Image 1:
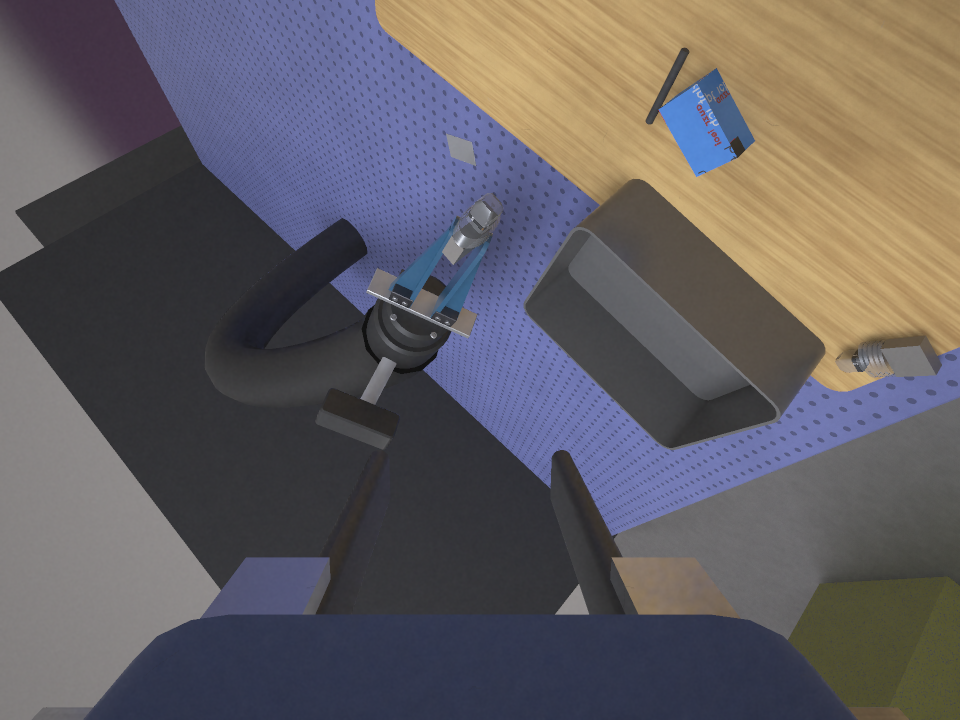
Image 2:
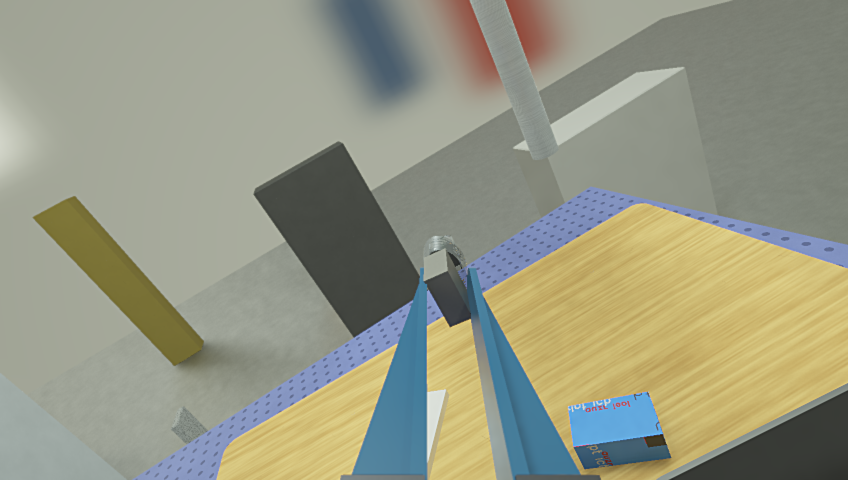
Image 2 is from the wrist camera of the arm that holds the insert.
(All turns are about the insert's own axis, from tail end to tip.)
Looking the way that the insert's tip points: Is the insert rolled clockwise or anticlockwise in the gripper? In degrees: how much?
anticlockwise, 26.4 degrees
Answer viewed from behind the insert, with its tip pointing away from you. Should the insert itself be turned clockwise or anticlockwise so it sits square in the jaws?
clockwise
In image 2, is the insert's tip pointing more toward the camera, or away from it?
away
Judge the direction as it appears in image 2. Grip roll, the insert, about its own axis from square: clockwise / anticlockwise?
anticlockwise
